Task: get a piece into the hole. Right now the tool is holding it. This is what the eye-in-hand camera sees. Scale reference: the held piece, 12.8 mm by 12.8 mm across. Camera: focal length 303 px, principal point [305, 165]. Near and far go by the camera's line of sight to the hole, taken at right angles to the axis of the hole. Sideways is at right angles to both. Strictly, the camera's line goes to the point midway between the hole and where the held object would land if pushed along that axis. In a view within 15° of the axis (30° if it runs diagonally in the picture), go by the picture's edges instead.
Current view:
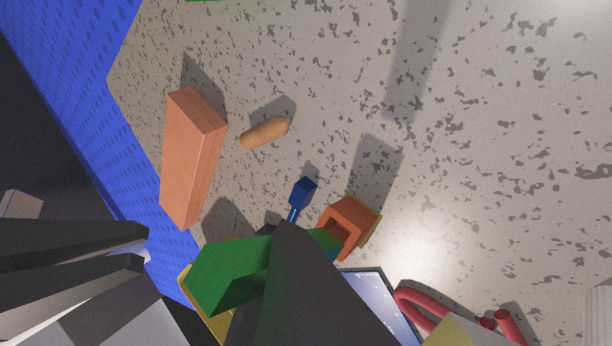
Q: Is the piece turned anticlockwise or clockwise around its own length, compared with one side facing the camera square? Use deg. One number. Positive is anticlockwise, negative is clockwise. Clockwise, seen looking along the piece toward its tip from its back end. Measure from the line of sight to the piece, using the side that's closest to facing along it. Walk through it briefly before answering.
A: Across its tip, its midline runs from [316, 237] to [337, 256]
Square to the camera, that would run from [322, 232] to [330, 261]
So it's rolled about 36° anticlockwise
So: +36

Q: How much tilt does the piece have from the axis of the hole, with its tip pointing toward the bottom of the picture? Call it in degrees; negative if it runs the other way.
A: +10
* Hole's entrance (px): [334, 234]
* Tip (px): [326, 246]
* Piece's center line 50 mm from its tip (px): [255, 266]
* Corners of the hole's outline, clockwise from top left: [330, 215], [351, 232], [338, 252], [317, 235]
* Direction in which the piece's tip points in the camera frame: [0.50, 0.11, 0.86]
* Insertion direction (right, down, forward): [0.49, -0.10, 0.87]
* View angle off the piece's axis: 27 deg
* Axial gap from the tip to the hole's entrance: 11.8 mm
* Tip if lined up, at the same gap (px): [323, 241]
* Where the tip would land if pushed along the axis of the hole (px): [337, 238]
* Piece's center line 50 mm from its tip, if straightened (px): [257, 300]
